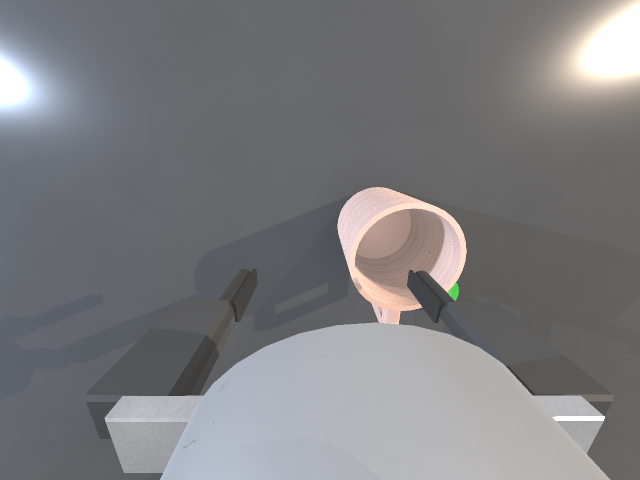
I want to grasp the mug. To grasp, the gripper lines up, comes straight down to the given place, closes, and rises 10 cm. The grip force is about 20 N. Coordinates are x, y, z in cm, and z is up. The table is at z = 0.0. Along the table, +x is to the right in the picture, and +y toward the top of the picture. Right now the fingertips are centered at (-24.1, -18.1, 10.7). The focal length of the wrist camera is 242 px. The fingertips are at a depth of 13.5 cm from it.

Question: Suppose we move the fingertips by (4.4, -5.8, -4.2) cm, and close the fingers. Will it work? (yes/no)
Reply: yes
